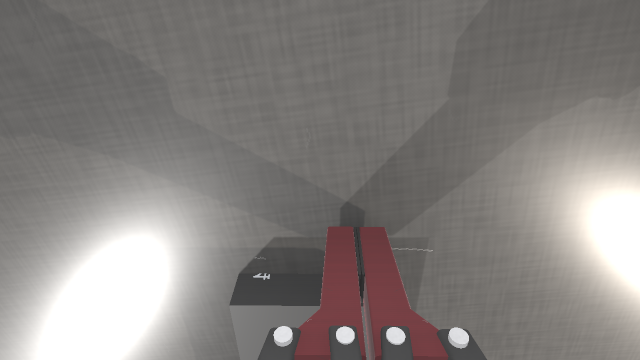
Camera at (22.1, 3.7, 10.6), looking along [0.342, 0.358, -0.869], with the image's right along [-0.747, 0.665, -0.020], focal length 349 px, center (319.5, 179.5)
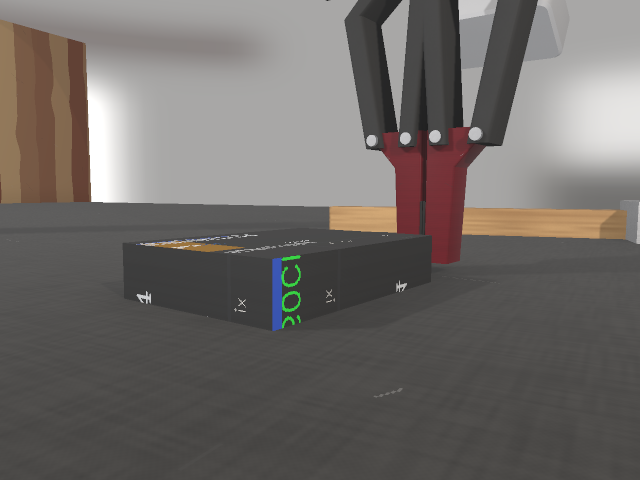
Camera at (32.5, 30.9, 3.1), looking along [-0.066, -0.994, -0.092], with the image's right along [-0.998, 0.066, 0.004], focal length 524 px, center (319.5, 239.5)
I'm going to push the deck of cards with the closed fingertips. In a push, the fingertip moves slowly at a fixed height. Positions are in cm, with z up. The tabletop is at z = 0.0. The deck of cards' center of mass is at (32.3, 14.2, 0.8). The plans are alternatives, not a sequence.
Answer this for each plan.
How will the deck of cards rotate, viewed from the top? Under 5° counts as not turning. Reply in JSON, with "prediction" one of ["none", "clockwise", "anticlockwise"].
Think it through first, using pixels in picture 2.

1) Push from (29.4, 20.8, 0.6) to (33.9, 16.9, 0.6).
Center of mass: (291, 264)
Path: (439, 318) to (231, 285)
Looking along the push, its line passes 3.1 cm left of the center of mass.
Pushing on the left turns it clockwise.
Answer: {"prediction": "clockwise"}

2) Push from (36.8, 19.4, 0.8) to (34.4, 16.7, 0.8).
Center of mass: (291, 264)
Path: (85, 298) to (213, 276)
The line of the push goes through the center of mass.
That leaves almost no lever to turn it.
Answer: {"prediction": "none"}

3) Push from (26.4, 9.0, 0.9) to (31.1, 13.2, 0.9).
Center of mass: (291, 264)
Path: (428, 244) to (326, 257)
Looking along the push, its line passes 0.1 cm left of the center of mass.
That leaves almost no lever to turn it.
Answer: {"prediction": "none"}

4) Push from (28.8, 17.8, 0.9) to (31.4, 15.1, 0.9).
Center of mass: (291, 264)
Path: (431, 280) to (323, 266)
The line of the push goes through the center of mass.
That leaves almost no lever to turn it.
Answer: {"prediction": "none"}

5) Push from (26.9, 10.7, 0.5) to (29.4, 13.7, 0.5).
Center of mass: (291, 264)
Path: (428, 260) to (376, 272)
Looking along the push, its line passes 1.8 cm left of the center of mass.
Pushing on the left turns it clockwise.
Answer: {"prediction": "clockwise"}

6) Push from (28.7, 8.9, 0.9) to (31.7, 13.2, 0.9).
Center of mass: (291, 264)
Path: (375, 244) to (308, 258)
Looking along the push, its line passes 0.1 cm right of the center of mass.
That leaves almost no lever to turn it.
Answer: {"prediction": "none"}
